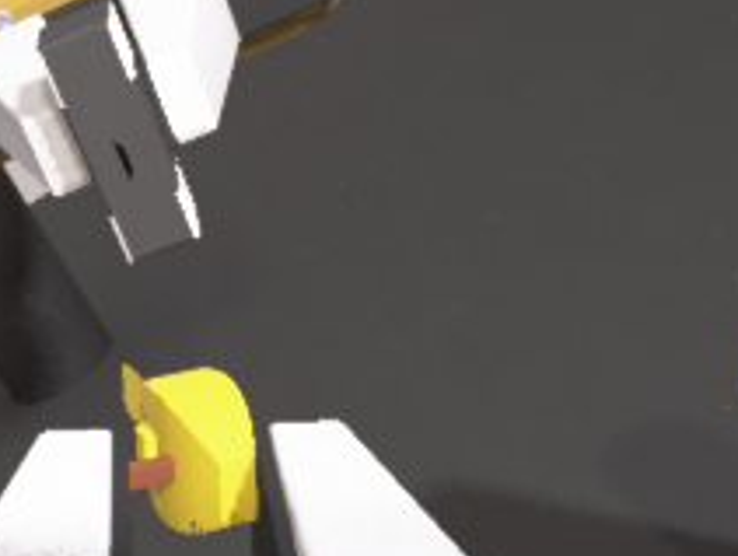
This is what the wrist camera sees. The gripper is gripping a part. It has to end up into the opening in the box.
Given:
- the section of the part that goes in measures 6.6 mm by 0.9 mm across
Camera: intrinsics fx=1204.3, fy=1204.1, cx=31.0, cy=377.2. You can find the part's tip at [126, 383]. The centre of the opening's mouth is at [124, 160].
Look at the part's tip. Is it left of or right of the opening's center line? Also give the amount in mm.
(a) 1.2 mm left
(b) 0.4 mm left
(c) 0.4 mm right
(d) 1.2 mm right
a
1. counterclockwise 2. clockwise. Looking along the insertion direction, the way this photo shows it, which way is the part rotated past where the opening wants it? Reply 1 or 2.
2
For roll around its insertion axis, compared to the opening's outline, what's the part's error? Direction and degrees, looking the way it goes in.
Clockwise 20°
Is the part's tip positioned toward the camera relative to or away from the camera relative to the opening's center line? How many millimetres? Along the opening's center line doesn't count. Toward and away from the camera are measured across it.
5.7 mm away
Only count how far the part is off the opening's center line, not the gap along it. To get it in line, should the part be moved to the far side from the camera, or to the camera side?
To the camera side, 5.7 mm.
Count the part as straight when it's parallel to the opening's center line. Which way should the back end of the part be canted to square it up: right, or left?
It should be canted left.
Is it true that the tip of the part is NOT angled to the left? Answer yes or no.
no
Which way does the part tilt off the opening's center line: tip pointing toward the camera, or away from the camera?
away
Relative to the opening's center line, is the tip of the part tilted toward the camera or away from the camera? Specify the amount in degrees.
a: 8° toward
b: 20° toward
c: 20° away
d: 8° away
d
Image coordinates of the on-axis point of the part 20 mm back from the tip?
[191, 446]
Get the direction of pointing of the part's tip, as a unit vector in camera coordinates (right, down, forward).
[-0.27, -0.33, 0.91]
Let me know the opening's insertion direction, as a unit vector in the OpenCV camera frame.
[0.05, -0.48, 0.87]
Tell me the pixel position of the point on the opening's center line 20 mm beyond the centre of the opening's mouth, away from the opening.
[127, 203]
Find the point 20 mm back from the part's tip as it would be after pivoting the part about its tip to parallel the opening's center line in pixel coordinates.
[129, 475]
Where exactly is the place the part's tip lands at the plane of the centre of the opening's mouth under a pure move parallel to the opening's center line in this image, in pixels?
[119, 193]
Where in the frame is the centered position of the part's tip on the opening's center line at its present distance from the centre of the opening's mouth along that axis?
[134, 341]
